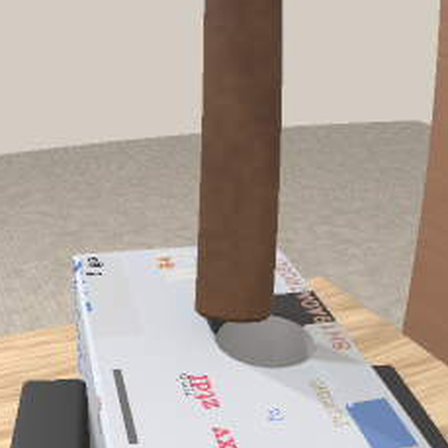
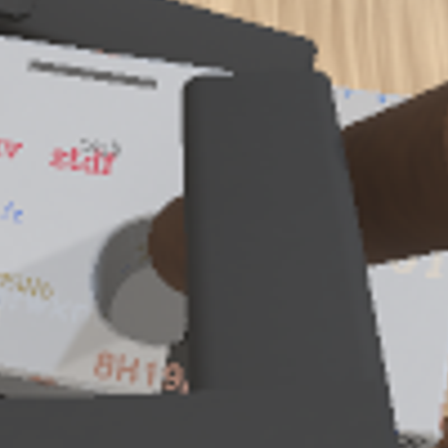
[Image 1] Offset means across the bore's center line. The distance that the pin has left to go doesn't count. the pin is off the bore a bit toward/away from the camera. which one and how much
away, 1.5 mm
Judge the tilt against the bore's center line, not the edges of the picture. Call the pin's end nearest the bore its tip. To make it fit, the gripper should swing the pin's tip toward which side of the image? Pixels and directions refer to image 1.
Left
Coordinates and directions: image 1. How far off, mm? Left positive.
4.0 mm
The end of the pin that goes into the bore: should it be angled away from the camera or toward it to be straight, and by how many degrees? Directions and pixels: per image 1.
Away from the camera, 19.8°
